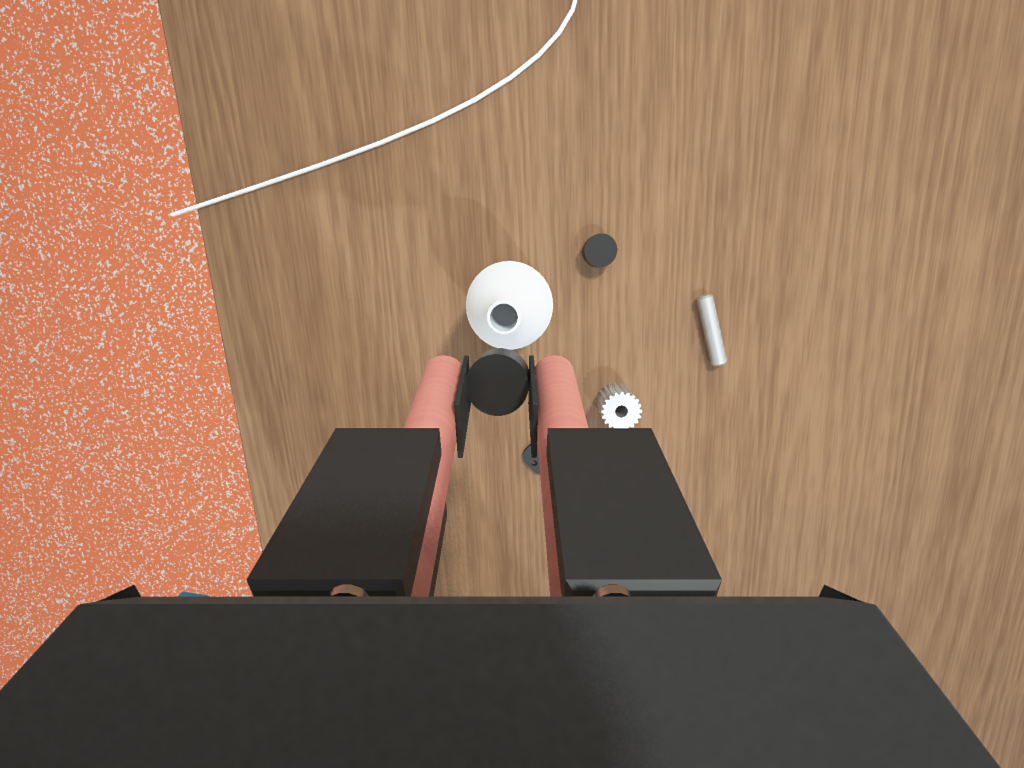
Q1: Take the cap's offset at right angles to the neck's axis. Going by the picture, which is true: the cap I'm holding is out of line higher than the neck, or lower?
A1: lower
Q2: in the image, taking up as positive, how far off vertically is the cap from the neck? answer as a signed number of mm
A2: -16.3 mm
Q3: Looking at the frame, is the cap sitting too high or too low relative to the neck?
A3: Too low
